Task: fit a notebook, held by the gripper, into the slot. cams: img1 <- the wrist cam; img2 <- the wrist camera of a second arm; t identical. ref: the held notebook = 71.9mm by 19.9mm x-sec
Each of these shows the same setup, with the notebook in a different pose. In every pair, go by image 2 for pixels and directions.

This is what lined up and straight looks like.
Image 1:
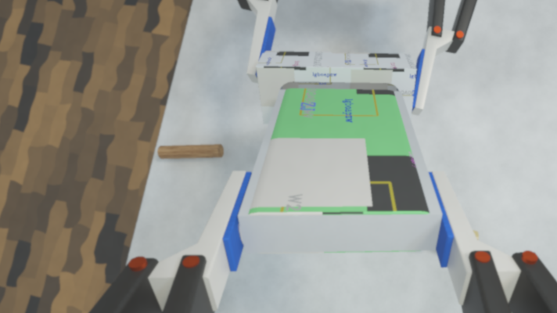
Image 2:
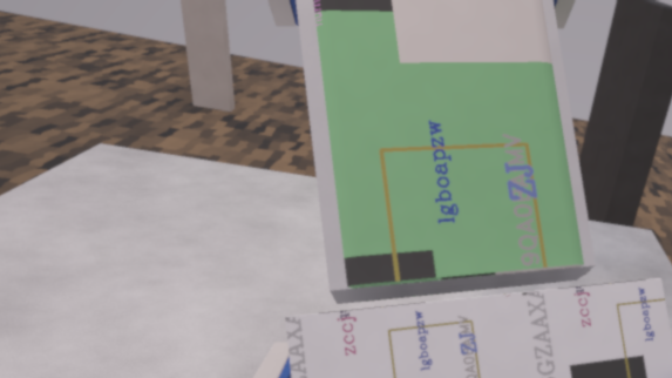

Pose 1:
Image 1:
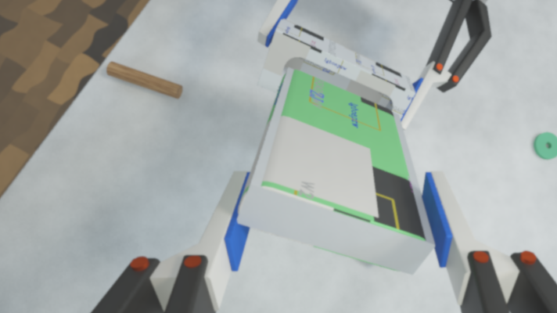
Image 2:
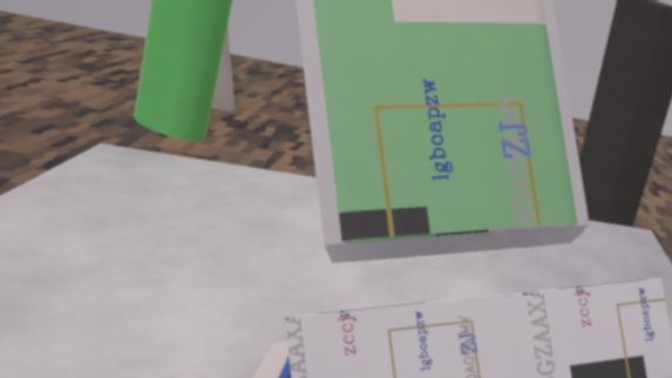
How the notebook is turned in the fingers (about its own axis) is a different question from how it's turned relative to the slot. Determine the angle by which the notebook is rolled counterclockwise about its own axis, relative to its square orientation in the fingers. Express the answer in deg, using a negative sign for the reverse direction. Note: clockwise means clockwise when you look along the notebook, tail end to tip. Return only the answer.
-24
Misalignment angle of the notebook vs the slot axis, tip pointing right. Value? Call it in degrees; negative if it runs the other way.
0
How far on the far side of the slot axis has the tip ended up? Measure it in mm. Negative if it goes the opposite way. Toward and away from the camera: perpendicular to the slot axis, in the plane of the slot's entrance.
-0.1
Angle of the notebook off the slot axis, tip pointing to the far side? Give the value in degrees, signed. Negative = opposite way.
0
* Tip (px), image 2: (462, 243)

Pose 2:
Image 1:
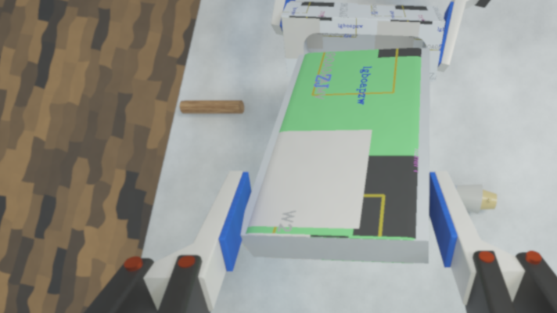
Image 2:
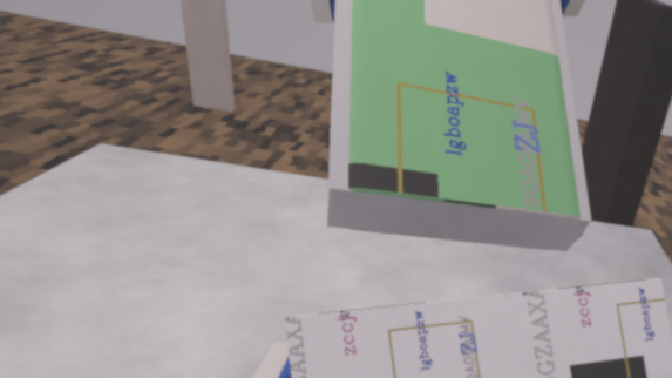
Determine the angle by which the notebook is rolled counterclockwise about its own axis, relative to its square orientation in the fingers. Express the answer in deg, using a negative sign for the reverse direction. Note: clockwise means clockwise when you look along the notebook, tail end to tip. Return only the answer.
10
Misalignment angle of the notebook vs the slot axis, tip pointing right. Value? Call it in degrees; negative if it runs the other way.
-4
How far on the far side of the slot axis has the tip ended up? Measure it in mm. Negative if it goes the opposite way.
-2.3
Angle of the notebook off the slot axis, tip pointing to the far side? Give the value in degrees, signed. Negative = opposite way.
-14
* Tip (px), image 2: (464, 223)

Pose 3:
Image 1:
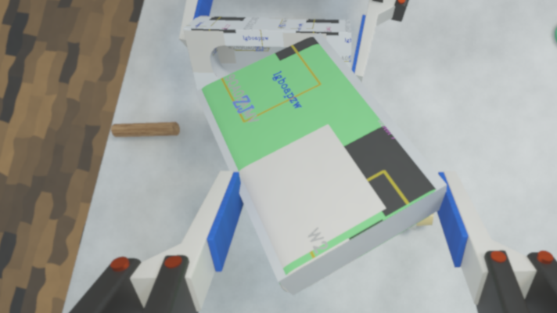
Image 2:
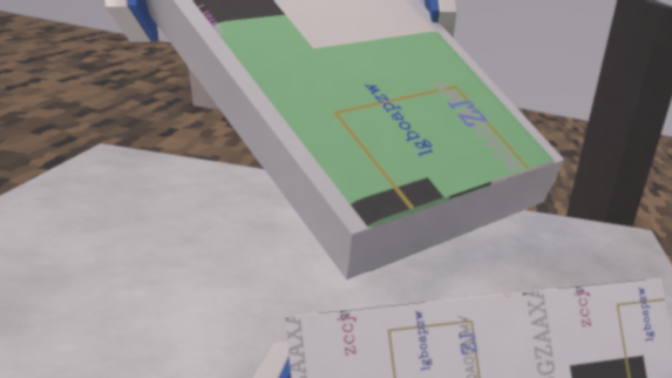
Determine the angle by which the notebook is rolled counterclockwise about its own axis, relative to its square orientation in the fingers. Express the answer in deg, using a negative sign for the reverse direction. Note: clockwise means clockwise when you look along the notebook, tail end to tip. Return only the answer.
12
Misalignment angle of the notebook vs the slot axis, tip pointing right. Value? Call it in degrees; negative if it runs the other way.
29
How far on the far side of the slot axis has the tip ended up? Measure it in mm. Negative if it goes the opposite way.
-3.6
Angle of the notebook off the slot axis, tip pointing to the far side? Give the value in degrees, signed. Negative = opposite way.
-12
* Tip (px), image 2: (465, 214)

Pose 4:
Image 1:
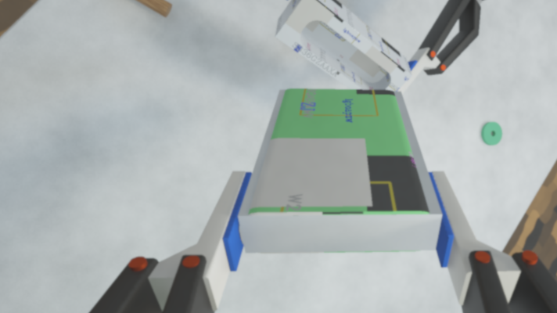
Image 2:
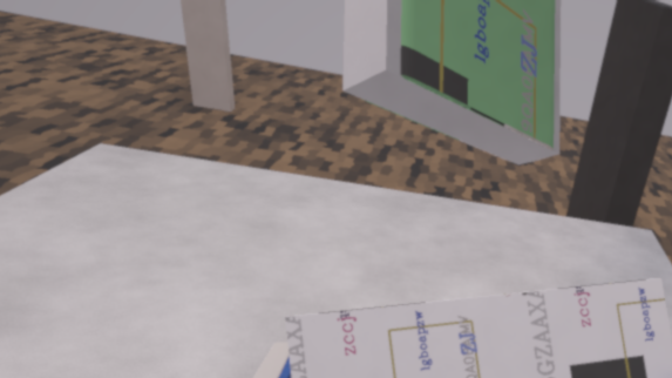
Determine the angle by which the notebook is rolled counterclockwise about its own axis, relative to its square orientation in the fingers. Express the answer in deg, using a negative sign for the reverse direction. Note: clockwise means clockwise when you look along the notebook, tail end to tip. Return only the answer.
0
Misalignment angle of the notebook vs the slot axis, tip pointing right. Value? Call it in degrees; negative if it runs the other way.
-9
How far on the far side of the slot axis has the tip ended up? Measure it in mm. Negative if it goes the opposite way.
5.7
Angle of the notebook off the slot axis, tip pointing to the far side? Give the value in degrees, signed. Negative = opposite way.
4
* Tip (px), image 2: (466, 126)
